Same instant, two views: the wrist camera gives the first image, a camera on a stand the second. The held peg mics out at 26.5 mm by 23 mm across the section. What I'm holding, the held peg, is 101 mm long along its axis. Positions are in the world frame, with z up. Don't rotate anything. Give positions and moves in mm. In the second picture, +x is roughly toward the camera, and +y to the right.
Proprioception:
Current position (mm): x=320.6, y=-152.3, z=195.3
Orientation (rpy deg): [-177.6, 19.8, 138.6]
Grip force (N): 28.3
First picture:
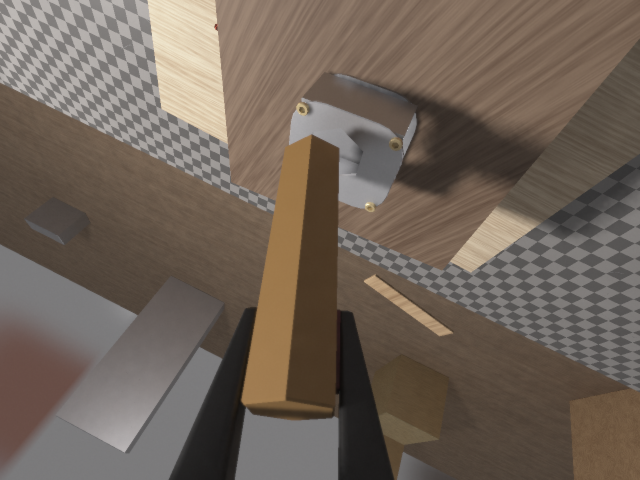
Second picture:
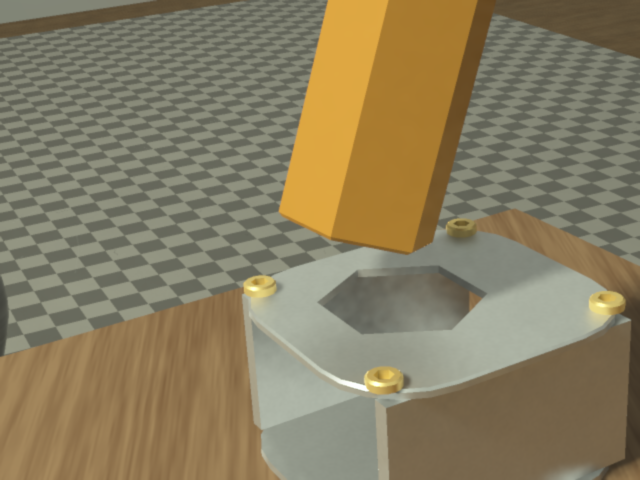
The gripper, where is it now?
x=320.6, y=-152.3, z=195.3
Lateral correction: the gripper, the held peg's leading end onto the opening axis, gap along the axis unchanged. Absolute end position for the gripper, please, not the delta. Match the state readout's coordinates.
x=319.3, y=-145.2, z=195.3
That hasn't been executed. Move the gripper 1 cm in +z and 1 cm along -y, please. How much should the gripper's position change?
x=0.0, y=-10.0, z=10.0
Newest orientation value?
[-177.6, 19.8, 138.6]
